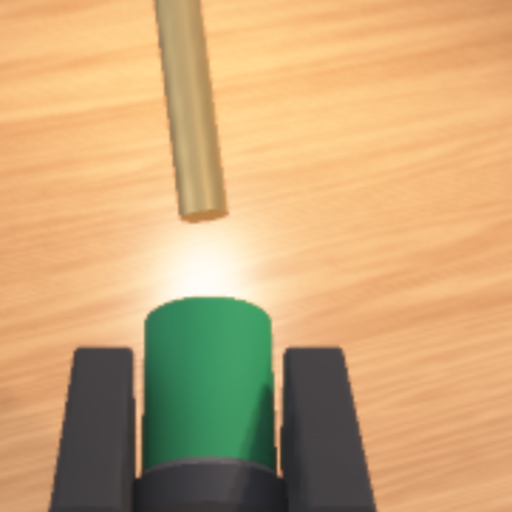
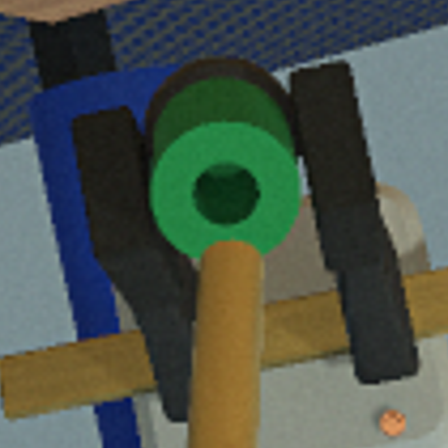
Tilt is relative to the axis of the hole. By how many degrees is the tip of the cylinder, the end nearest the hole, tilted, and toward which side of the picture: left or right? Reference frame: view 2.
5° to the right

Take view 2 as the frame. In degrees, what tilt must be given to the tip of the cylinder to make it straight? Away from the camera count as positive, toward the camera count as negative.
+18°

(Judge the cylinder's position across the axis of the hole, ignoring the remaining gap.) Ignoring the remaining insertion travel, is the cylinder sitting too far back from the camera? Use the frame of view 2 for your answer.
Yes.

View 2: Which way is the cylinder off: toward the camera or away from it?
Away from the camera, 3.8 mm.
